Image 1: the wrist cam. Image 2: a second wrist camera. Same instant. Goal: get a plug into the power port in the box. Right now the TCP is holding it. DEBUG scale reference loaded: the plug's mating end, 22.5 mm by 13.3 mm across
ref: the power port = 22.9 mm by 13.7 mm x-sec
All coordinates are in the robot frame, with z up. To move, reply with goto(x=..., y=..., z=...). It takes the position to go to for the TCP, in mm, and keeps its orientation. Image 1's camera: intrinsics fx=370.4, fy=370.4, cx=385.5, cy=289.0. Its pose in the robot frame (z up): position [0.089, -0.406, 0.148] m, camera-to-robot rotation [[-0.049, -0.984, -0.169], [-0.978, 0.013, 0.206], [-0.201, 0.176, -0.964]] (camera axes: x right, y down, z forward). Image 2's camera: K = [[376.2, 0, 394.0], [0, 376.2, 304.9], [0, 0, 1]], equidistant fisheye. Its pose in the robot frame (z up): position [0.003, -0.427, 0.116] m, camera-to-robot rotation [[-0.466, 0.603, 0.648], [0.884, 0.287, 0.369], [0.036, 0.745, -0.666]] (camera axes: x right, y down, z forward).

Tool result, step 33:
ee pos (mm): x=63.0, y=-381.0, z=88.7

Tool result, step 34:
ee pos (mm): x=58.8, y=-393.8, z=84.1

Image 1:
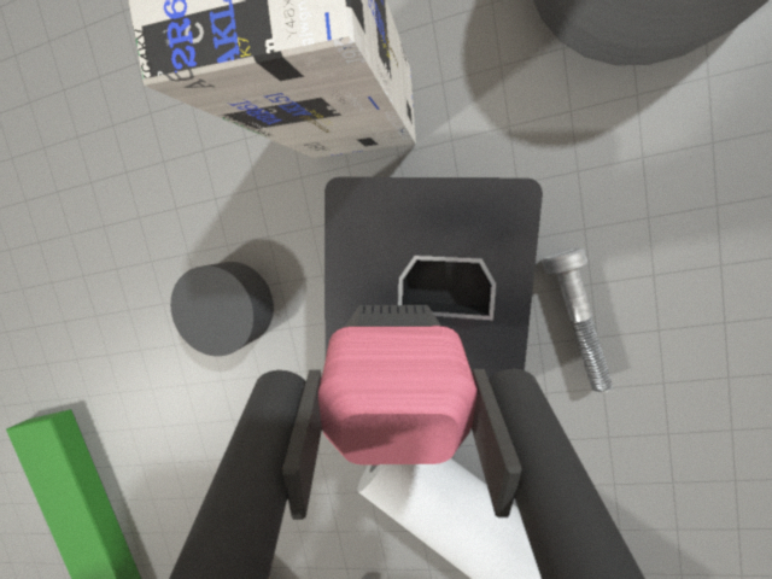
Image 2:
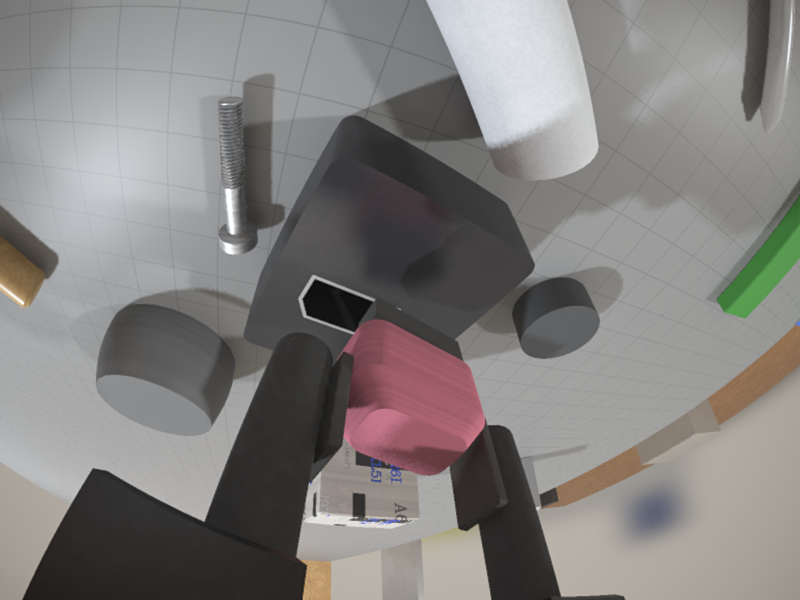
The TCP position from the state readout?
x=58.8, y=-393.8, z=84.1
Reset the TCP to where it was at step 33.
goto(x=63.0, y=-381.0, z=88.7)
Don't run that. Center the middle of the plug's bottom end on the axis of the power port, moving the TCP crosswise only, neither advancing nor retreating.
goto(x=66.8, y=-406.0, z=84.1)
